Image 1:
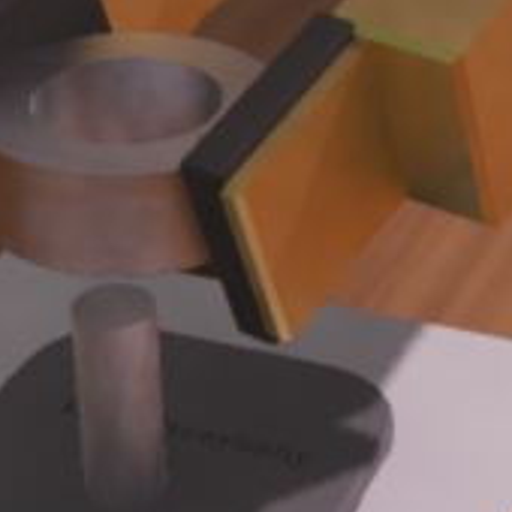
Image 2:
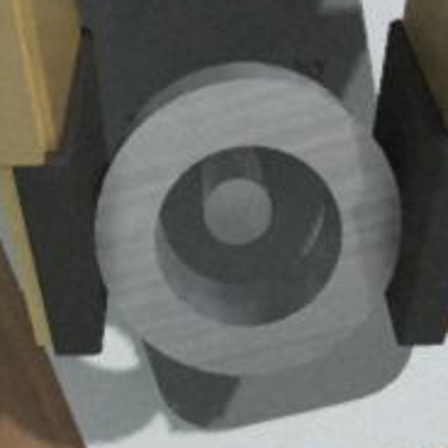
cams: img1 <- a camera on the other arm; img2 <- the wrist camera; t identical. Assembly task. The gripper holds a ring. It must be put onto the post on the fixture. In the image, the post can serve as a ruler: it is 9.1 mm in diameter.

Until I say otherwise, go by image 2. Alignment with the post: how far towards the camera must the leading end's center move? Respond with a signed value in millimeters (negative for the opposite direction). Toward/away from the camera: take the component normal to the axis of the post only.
-4
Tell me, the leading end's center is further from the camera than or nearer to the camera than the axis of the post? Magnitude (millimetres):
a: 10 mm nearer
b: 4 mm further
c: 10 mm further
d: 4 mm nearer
d
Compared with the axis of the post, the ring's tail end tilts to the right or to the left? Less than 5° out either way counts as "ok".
ok
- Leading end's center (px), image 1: (133, 198)
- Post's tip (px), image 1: (113, 305)
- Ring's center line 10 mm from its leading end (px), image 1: (129, 117)
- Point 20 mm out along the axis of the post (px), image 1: (102, 146)
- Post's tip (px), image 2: (237, 212)
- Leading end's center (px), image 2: (241, 206)
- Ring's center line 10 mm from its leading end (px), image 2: (247, 234)
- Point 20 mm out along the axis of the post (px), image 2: (246, 267)
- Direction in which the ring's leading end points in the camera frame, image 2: [-0.02, -0.47, 0.88]
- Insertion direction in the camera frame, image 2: [-0.02, -0.47, 0.88]
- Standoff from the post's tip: 12 mm
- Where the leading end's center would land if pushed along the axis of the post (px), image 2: (237, 180)
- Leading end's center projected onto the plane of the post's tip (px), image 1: (139, 287)
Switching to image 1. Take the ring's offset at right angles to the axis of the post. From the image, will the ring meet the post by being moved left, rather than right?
Yes
